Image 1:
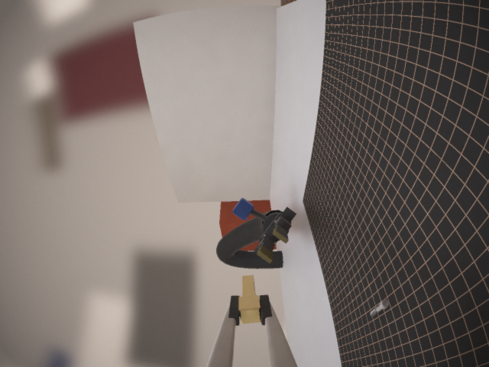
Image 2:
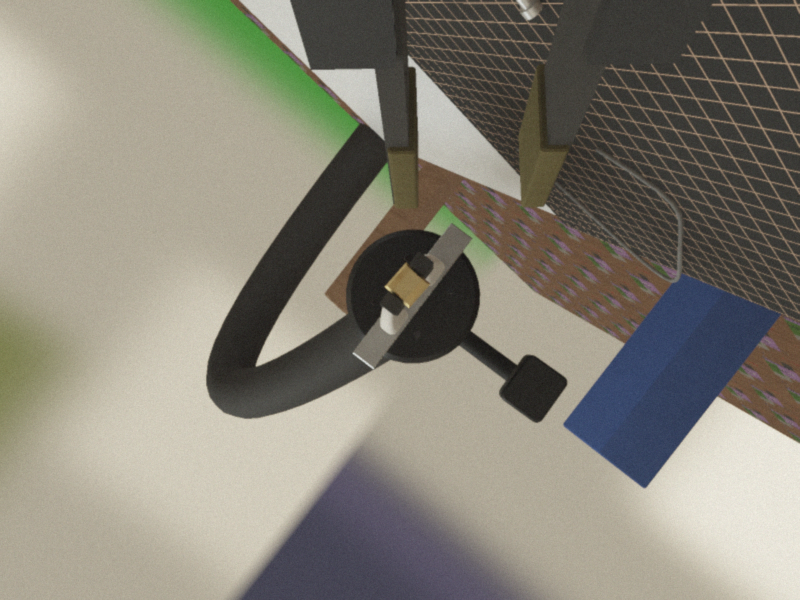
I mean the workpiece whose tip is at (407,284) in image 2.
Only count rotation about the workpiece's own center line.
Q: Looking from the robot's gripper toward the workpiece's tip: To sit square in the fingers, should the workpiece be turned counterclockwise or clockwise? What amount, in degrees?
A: 4 degrees clockwise
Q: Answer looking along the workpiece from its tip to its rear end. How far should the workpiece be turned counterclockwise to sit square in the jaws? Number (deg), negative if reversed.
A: 4
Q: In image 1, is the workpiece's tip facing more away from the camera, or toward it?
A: away
